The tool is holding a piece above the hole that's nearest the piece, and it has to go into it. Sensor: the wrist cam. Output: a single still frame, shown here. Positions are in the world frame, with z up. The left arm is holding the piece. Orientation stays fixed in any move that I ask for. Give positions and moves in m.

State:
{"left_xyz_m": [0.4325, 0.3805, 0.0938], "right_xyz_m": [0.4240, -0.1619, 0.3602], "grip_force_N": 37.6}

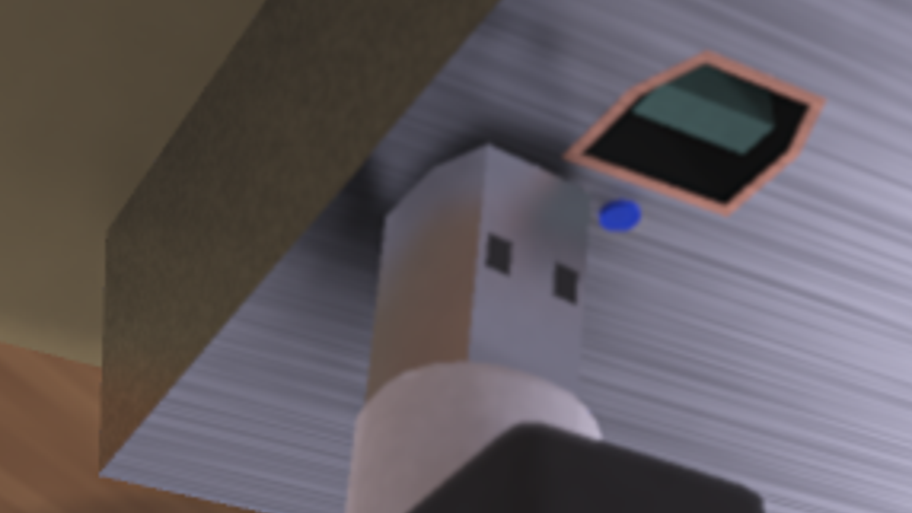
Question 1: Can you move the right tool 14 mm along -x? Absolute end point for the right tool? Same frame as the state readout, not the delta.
[0.4100, -0.1619, 0.3602]
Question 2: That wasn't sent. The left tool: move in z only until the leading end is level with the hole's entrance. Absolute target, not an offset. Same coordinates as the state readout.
[0.4325, 0.3805, 0.0931]
